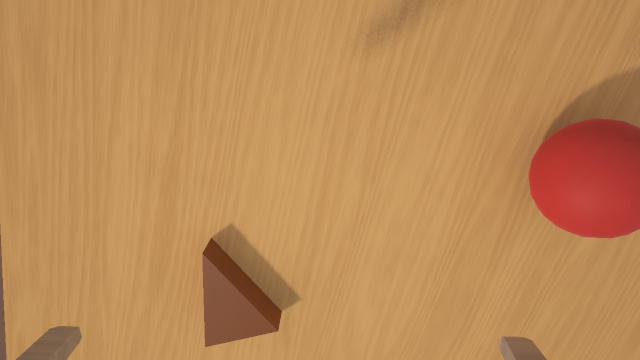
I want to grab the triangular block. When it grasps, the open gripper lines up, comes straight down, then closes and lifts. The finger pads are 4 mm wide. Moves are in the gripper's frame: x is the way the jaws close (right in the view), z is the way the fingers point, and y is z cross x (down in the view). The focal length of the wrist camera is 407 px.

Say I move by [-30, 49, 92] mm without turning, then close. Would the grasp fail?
No.
